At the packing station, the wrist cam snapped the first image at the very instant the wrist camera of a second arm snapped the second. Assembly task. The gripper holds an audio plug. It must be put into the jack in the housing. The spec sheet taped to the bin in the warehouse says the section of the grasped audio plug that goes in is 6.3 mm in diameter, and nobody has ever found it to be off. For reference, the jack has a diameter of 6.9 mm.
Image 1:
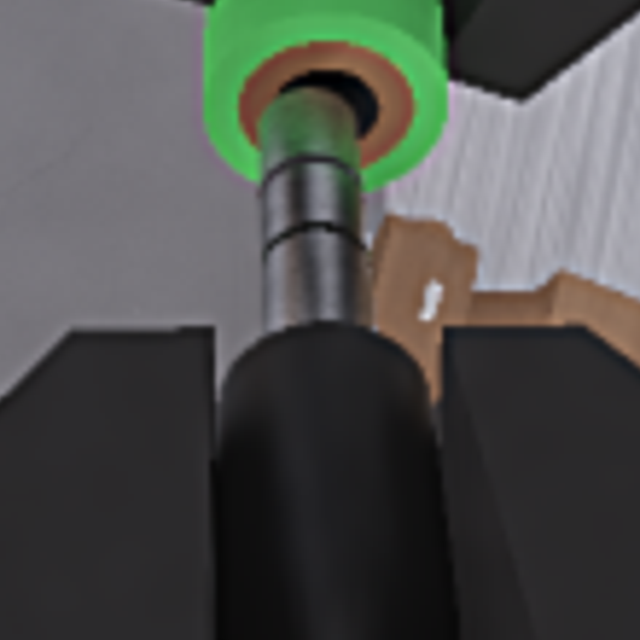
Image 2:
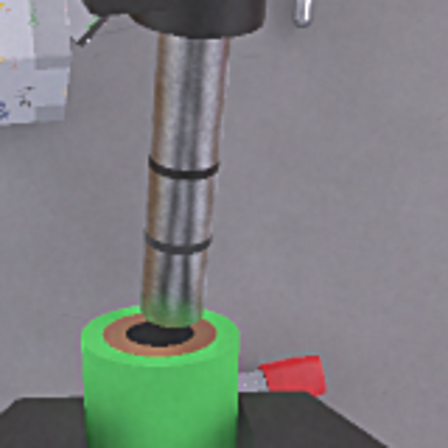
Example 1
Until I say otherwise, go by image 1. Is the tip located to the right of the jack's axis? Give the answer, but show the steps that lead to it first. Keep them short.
Tip at [307, 124], jack at [326, 109]
Gap along the axis ≈ 1.5 mm
Pushed straight in, it lands at [307, 108]
Its miss has a component of 19.0 px to the left
Scale that way ≈ 15.59 px/mm
Offset = 19.0 / 15.59 = 1.2 mm
So: No

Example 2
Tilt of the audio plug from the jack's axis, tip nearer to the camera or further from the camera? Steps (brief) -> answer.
Tip at [307, 124]
30 mm back along its center line: [324, 409]
If it were straight, that would be at [316, 492]
The difference has a component of 73.6 px nearer to the camera
At about 11.98 px/mm, that's 73.6 / 11.98 = 6.1 mm
Its rear end leans asin(6.1 / 30) = 12° that way, so its tip points further from the camera
So: Further
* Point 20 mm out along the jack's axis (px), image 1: [333, 337]
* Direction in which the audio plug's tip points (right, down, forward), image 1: [-0.01, -0.56, 0.83]
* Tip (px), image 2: [171, 317]
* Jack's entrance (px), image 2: [159, 333]
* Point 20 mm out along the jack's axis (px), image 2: [157, 132]
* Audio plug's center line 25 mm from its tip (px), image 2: [191, 73]
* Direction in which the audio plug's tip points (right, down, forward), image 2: [-0.04, 0.79, 0.61]
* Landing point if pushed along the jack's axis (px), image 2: [171, 331]
